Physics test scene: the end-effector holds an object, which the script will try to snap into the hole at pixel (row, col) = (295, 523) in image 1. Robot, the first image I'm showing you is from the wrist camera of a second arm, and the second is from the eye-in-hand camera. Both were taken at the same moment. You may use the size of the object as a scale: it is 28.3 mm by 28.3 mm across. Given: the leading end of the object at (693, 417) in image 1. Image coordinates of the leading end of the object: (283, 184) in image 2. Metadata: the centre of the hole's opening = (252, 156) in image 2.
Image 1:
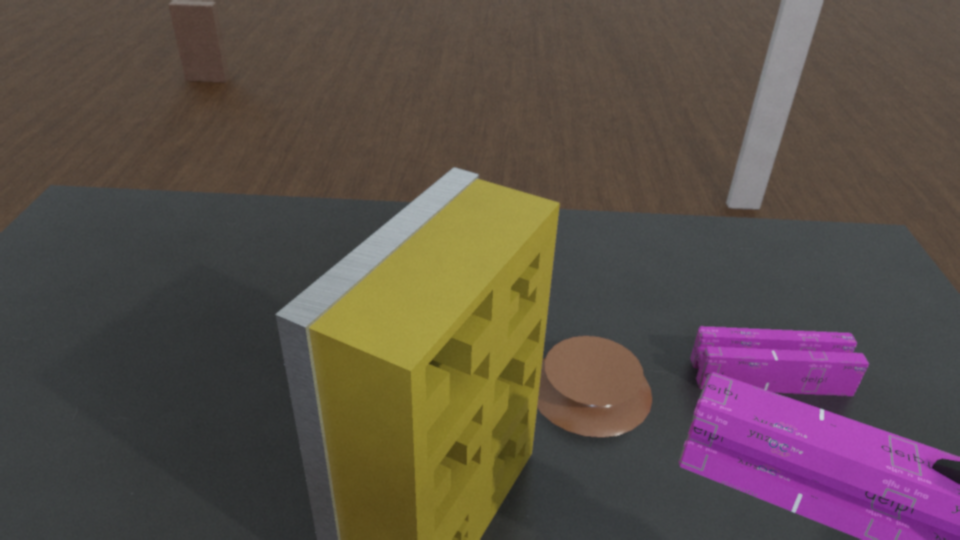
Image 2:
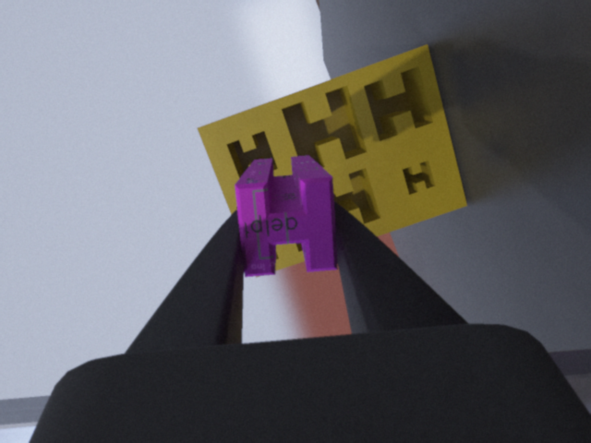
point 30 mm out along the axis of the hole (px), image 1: (589, 318)
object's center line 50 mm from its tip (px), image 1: (830, 468)
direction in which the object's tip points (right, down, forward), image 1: [-0.89, -0.30, 0.35]
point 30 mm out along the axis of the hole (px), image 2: (249, 160)
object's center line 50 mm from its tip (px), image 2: (285, 200)
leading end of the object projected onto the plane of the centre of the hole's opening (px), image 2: (282, 167)
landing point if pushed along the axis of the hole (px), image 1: (506, 345)
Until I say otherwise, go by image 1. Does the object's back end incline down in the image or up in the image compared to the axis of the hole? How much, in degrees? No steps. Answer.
up, 1 degree
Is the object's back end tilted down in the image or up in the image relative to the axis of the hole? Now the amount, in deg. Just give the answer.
up, 1 degree
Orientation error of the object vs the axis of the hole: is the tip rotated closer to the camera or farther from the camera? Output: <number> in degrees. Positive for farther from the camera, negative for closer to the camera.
-1
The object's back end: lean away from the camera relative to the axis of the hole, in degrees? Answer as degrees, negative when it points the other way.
1
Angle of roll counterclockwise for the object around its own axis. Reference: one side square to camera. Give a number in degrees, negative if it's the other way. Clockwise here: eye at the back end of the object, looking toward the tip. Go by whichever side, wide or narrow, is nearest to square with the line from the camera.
30
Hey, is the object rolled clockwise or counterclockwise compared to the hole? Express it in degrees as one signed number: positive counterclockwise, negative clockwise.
-15
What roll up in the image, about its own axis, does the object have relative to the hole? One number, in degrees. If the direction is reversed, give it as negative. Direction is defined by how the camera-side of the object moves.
15
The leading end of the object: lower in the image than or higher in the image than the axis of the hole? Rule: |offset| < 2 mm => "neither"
lower
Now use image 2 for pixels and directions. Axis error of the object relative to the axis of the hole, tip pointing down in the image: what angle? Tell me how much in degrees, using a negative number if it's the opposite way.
1
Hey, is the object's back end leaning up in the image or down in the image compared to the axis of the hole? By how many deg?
up, 1 degree
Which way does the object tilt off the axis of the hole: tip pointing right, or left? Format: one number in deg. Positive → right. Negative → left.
0
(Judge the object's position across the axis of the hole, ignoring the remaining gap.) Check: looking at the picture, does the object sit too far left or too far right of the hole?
Too far right
